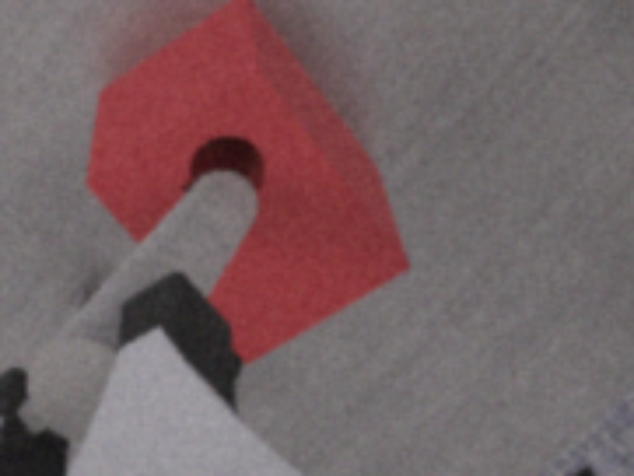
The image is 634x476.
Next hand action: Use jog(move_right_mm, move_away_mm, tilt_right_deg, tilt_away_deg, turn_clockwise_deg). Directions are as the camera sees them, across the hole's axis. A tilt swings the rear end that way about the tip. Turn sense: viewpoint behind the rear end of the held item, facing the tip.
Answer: jog(1.4, -5.4, 11, 17, 0)
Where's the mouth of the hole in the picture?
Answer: [227, 170]
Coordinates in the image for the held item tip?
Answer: [223, 204]
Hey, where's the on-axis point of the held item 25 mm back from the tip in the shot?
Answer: [198, 238]
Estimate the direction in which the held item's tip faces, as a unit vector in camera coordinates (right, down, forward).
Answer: [0.22, -0.10, 0.97]
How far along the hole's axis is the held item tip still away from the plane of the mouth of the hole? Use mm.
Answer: 4.2 mm
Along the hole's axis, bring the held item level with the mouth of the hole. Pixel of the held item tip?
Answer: [222, 194]
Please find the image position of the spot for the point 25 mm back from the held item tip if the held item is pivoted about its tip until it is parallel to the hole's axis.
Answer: [228, 274]
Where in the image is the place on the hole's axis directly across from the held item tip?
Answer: [228, 180]
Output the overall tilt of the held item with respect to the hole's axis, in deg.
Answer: 20
